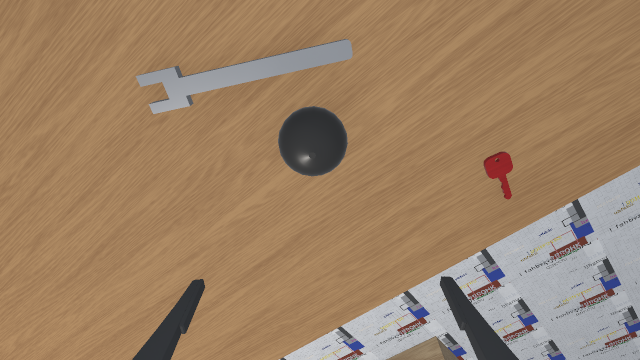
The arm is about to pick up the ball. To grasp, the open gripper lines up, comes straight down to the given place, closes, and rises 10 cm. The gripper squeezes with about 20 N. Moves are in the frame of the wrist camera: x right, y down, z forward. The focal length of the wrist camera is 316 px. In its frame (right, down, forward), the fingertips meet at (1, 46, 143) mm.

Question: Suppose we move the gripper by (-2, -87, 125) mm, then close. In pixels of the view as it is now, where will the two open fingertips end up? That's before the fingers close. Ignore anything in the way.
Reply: (255, 132) and (381, 131)

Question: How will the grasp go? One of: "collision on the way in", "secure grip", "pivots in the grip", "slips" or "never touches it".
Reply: secure grip

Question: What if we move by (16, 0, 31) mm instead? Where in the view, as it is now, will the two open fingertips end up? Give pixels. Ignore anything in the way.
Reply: (253, 264) and (447, 262)

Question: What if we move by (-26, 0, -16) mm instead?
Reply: (126, 296) and (391, 292)

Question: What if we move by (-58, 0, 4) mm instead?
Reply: (83, 280) and (312, 277)

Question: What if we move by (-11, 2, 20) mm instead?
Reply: (198, 274) and (404, 272)
